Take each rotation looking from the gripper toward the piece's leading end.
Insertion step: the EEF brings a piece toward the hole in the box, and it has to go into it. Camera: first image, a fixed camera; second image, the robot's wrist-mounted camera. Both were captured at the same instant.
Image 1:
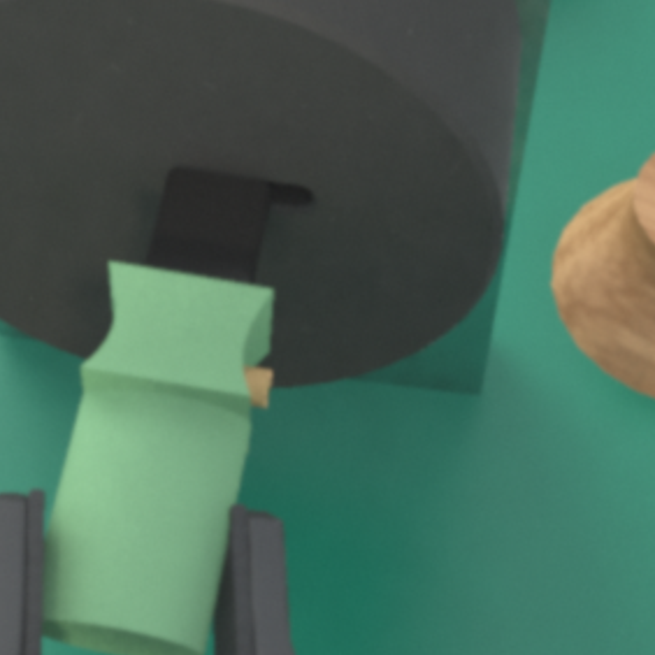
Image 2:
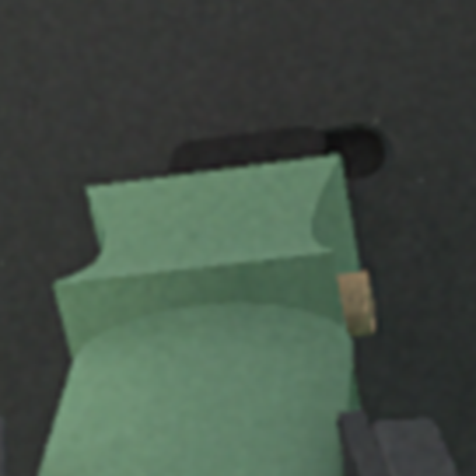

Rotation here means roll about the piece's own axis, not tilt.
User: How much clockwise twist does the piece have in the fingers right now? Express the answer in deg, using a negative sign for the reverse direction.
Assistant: -13.6
